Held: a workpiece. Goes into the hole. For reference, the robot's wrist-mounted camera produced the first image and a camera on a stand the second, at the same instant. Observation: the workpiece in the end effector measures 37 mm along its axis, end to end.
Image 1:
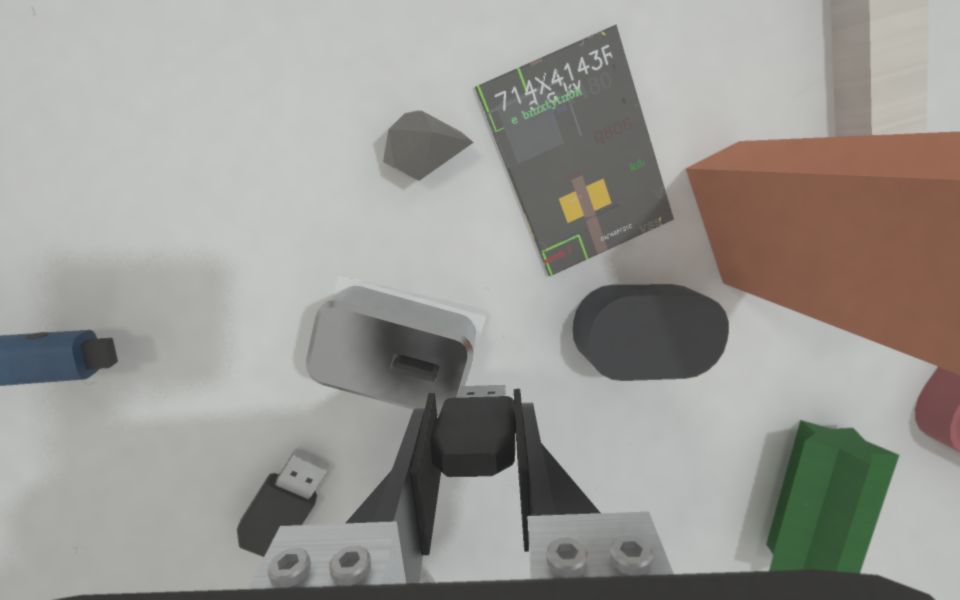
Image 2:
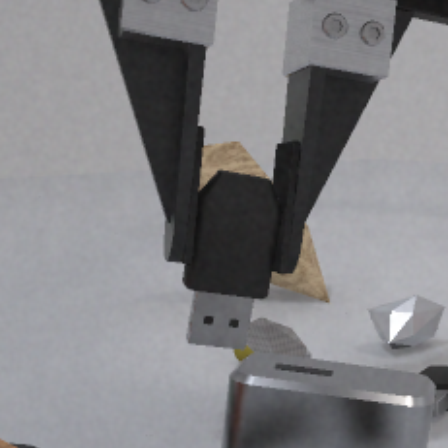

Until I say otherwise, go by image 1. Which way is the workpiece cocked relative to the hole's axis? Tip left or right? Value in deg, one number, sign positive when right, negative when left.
3.4

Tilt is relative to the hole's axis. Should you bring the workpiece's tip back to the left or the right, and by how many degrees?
The left, 3.4°

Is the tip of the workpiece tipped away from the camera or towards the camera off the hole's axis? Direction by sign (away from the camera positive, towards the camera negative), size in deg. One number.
0.4
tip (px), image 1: (483, 393)
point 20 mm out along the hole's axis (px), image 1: (402, 397)
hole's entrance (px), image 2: (303, 369)
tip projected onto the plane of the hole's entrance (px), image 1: (483, 389)
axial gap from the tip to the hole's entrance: 2.8 mm
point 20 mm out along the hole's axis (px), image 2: (314, 280)
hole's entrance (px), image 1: (414, 367)

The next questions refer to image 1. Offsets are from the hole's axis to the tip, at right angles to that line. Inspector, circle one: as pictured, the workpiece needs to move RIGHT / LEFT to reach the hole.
Left
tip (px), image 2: (215, 344)
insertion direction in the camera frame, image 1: [0.02, -0.22, 0.98]

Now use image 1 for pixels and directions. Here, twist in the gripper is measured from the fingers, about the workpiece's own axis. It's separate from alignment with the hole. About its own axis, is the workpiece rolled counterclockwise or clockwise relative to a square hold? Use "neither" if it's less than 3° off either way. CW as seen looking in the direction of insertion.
neither
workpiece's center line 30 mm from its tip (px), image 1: (472, 447)

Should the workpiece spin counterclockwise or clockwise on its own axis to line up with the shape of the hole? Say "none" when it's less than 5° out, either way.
clockwise
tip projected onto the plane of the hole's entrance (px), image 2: (214, 356)

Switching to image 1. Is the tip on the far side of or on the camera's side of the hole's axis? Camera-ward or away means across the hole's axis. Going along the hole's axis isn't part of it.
far side

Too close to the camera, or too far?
Too far.
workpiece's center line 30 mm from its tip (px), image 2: (239, 209)

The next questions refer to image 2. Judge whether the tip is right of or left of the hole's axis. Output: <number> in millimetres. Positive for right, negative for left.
-19.0

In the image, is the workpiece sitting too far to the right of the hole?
No
